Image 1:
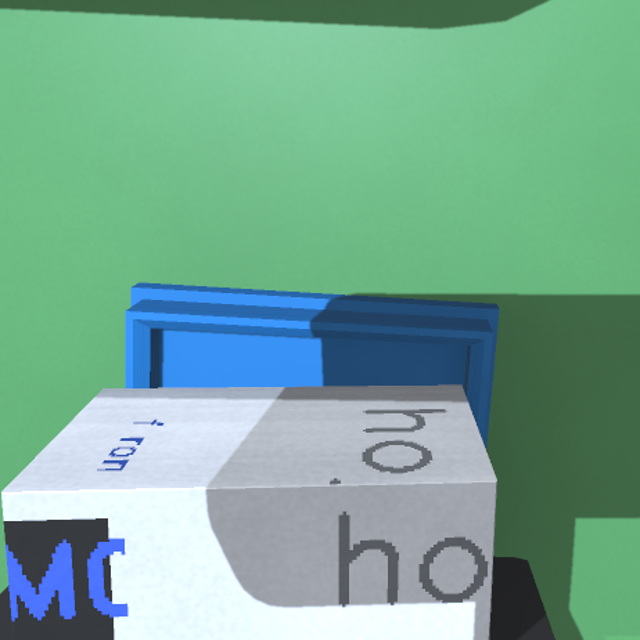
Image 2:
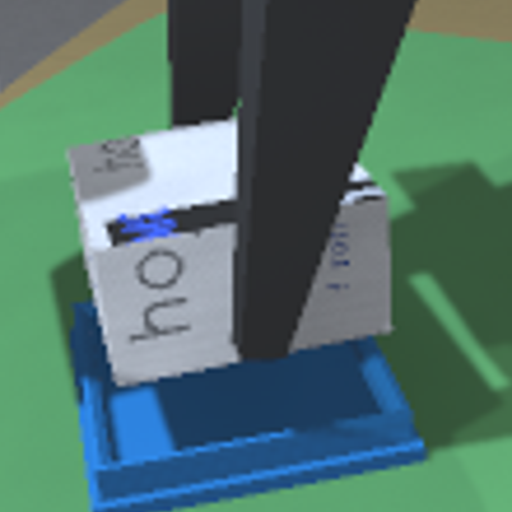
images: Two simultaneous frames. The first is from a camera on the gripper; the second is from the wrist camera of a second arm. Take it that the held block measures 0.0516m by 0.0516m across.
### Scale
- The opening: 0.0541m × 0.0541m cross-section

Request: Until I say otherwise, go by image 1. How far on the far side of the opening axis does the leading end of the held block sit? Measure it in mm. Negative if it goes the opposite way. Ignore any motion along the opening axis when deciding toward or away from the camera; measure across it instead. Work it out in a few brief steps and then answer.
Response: Image 1: leading end at (288, 546), opening at (304, 490)
Image 2: leading end at (226, 295), opening at (227, 352)
Let g be the gap along the axis, d the offset away from image 1's camera, and s the offset to the right in image 1
s ≈ -0.1 mm
In image 1 it looks 8.2 mm out along the axis: 0.52 g + 0.85 d = 8.2
In image 2 it looks 11.4 mm out along the axis: 0.83 g - 0.05 d + 0.56 s = 11.4
Solving: g = 13.9 mm, d = 1.2 mm
So: 1.2
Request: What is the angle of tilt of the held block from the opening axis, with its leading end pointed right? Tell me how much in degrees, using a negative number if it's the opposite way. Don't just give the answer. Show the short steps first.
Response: Leading end at (288, 546)
10 mm back along its center line: (280, 591)
If it were straight, that would be at (276, 591)
The difference has a component of 3.8 px right
At about 7.27 px/mm, that's 3.8 / 7.27 = 0.5 mm
Its back end leans asin(0.5 / 10) = 3° that way, so its leading end points left
So: -3
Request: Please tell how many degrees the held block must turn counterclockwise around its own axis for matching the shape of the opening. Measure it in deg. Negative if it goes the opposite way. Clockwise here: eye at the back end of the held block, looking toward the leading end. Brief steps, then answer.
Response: Across its leading end, its midline runs from (112, 552) to (455, 540)
Matched to the opening, that would run from (112, 545) to (455, 547)
So it's rolled about 3° counterclockwise
So: -3
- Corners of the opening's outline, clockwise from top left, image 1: (145, 331), (472, 349), (447, 633), (144, 623)
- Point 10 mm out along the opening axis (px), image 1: (294, 524)
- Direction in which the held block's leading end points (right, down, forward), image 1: [-0.09, -0.16, 0.98]
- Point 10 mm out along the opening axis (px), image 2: (222, 311)
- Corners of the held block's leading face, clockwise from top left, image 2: (86, 265), (315, 222), (392, 331), (116, 387)
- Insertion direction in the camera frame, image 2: [0.02, 0.79, 0.61]
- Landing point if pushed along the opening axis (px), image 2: (232, 352)
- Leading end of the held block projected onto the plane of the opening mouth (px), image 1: (301, 496)
